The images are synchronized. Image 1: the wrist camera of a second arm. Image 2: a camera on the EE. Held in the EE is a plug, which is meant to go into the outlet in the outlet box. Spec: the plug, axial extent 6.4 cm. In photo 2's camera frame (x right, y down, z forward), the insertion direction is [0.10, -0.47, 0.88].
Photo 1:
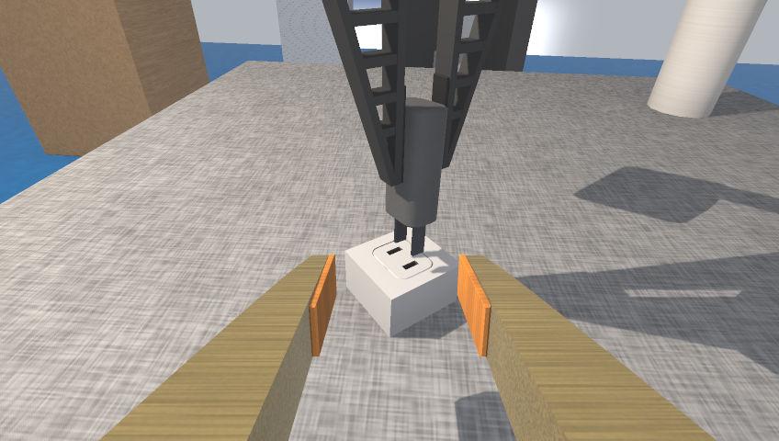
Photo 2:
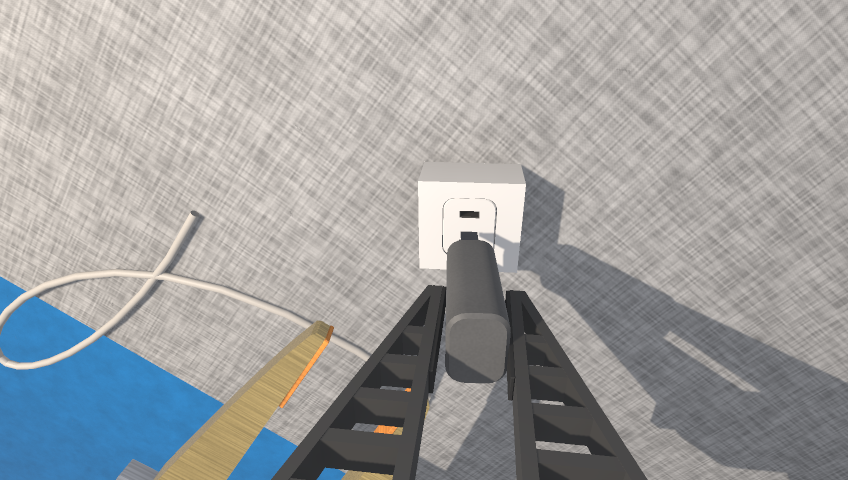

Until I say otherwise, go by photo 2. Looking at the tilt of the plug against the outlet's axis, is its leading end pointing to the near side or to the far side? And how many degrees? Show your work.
If it were straight, the plug would be seen about 29° from end-on
It's seen about 25° from end-on
Its back end leans 29 - 25 = 4° to the near side, so its leading end points to the far side
Final answer: 4° to the far side
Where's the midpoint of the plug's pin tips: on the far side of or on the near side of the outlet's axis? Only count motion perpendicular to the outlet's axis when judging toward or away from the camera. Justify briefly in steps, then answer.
Photo 2: leading end at (468, 248), outlet at (468, 229)
Photo 1: leading end at (408, 247), outlet at (402, 257)
Let g be the gap along the axis, d the offset away from photo 2's camera, and s the offset to the right in photo 2
s ≈ 0.1 mm
In photo 2 it looks 7.5 mm out along the axis: 0.44 g + 0.9 d = 7.5
In photo 1 it looks 4.9 mm out along the axis: 0.77 g - 0.5 d + 0.4 s = 4.9
Solving: g = 8.9 mm, d = 4.0 mm
Final answer: far side
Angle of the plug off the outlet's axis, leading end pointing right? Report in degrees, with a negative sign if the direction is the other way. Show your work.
Leading end at (468, 248)
50 mm back along its center line: (474, 320)
If it were straight, that would be at (464, 330)
The difference has a component of 9.2 px right
At about 3.47 px/mm, that's 9.2 / 3.47 = 2.7 mm
Its back end leans asin(2.7 / 50) = 3° that way, so its leading end points left
Final answer: -3
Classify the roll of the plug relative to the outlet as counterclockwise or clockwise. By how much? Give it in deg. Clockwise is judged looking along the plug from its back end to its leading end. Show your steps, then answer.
Across its leading end, its midline runs from (460, 248) to (476, 248)
Matched to the outlet, that would run from (460, 248) to (476, 248)
So it's rolled about 0°
Final answer: 0°
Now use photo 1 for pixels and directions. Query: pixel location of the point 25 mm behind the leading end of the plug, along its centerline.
(411, 198)
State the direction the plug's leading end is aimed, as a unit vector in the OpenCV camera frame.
[-0.03, 0.87, 0.49]
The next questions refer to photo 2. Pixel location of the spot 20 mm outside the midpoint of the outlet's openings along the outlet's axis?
(467, 253)
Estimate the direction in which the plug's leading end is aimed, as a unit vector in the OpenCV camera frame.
[0.05, -0.41, 0.91]
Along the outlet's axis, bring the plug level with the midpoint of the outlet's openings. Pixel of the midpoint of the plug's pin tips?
(468, 237)
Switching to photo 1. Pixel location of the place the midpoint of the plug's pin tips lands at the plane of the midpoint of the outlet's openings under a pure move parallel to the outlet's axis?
(407, 262)
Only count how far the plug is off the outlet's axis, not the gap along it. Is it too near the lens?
Yes
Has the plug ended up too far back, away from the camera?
No
